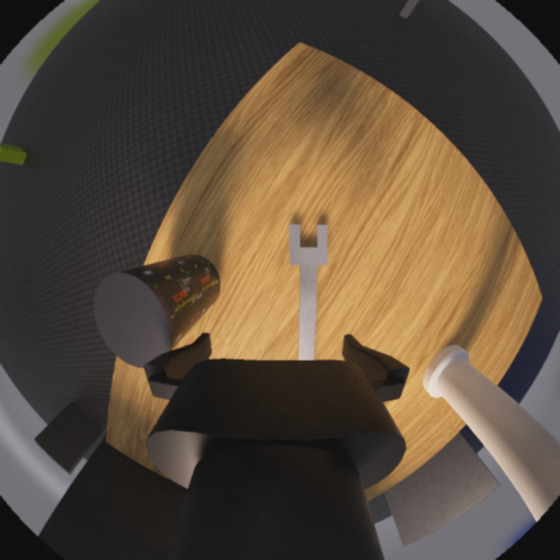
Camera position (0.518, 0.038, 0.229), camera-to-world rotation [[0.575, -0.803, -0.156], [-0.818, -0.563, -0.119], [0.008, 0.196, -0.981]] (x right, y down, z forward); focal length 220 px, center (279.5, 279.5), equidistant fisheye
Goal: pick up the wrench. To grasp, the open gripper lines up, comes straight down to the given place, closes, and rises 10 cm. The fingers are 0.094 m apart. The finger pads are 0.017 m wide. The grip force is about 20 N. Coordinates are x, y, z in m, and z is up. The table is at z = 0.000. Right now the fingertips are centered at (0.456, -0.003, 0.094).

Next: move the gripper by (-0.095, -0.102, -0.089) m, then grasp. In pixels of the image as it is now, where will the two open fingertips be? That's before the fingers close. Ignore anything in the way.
(264, 401) and (333, 399)

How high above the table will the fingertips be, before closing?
0.005 m

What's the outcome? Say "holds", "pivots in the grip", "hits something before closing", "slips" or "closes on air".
closes on air

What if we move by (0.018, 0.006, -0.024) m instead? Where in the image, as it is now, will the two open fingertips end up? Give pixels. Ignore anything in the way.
(224, 310) and (343, 311)

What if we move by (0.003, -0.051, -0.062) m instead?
(274, 339) and (363, 337)

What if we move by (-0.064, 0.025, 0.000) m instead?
(155, 376) and (264, 388)

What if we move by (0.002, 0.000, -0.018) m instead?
(218, 331) and (338, 332)

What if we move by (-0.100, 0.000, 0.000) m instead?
(167, 412) and (265, 424)

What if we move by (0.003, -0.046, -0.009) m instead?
(268, 367) and (381, 361)

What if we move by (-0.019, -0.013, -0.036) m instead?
(225, 347) and (329, 349)

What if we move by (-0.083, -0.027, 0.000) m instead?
(198, 419) and (301, 425)
